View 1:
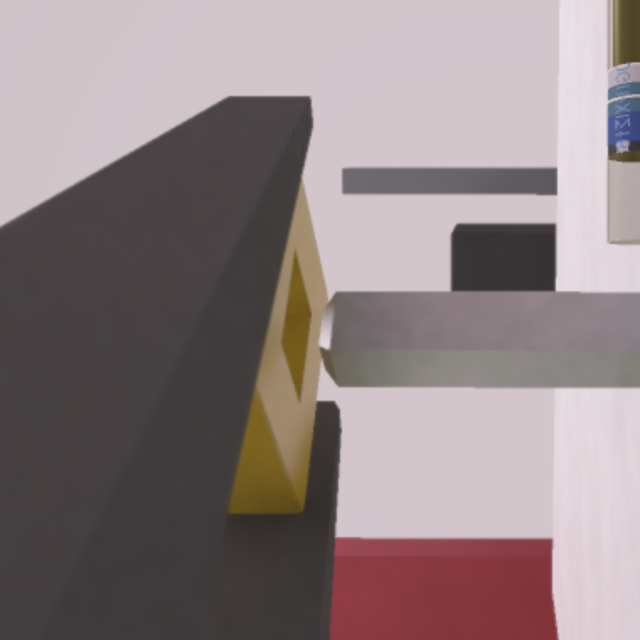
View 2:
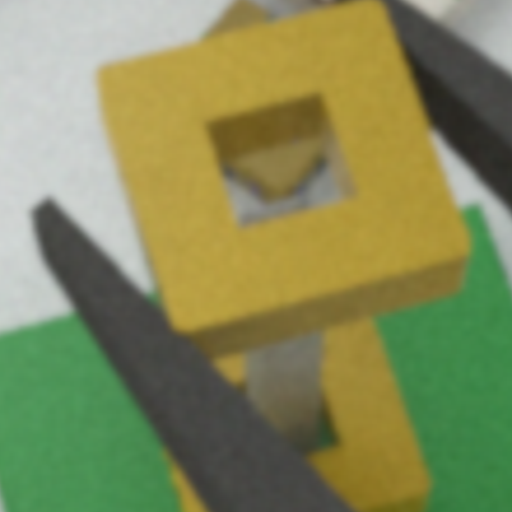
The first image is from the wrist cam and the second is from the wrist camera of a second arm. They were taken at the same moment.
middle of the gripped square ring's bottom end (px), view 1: (297, 327)
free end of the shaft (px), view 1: (324, 339)
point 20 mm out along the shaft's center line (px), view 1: (140, 339)
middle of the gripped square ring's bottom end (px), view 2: (280, 201)
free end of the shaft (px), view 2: (284, 228)
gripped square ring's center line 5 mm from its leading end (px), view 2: (280, 179)
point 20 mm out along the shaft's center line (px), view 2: (284, 135)
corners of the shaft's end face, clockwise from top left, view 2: (256, 215), (298, 203), (311, 241), (269, 253)
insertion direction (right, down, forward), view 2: [-0.04, 0.35, 0.94]
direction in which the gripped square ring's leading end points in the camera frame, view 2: [-0.05, 0.34, 0.94]
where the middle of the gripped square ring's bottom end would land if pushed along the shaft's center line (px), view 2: (280, 215)
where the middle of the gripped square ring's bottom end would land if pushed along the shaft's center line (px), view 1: (325, 327)
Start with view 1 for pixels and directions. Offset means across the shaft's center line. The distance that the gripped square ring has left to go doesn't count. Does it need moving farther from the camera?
No.
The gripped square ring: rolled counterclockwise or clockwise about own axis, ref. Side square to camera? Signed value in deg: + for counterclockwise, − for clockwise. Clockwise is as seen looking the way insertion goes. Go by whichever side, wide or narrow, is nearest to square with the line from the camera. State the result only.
35
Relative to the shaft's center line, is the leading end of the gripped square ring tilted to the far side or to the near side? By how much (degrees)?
0°
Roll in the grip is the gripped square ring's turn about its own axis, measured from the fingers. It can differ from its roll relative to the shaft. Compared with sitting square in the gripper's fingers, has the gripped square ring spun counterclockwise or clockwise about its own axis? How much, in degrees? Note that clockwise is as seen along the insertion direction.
24° clockwise
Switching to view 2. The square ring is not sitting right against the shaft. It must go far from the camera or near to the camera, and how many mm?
Near to the camera, by 2 mm.
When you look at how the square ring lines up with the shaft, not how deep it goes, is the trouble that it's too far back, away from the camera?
Yes
